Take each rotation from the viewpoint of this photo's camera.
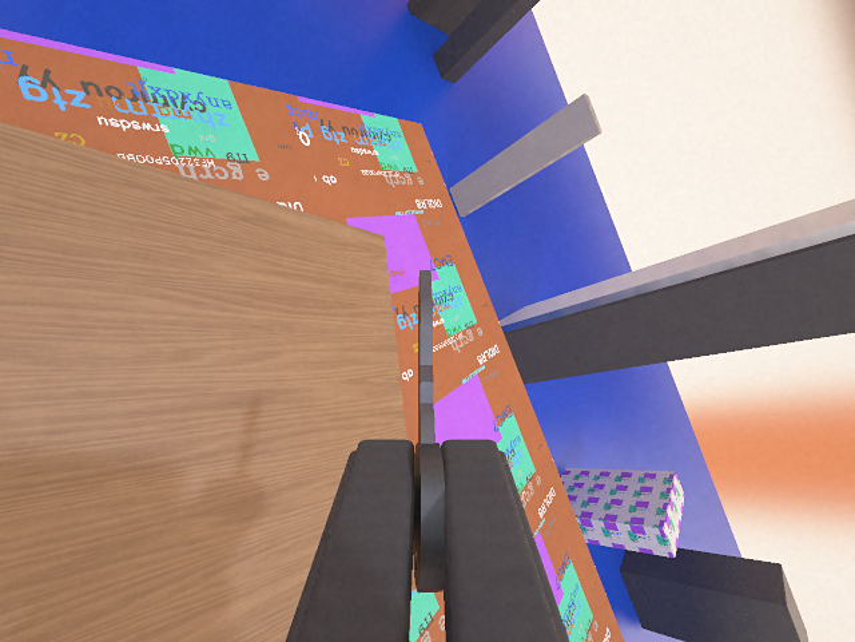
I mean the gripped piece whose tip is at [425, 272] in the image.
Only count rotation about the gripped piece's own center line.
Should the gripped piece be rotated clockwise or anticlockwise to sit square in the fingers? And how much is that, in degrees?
anticlockwise, 5°
